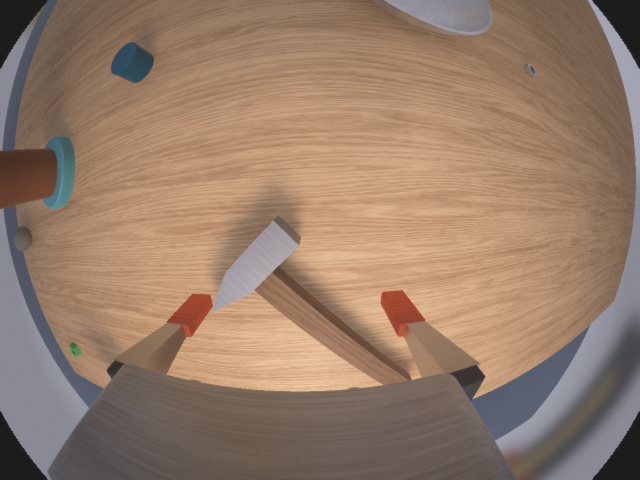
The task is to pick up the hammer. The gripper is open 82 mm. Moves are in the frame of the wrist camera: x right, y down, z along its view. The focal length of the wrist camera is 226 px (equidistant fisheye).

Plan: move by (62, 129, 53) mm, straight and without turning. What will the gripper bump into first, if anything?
Nothing

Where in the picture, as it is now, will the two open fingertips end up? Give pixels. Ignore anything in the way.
(330, 422) and (418, 408)
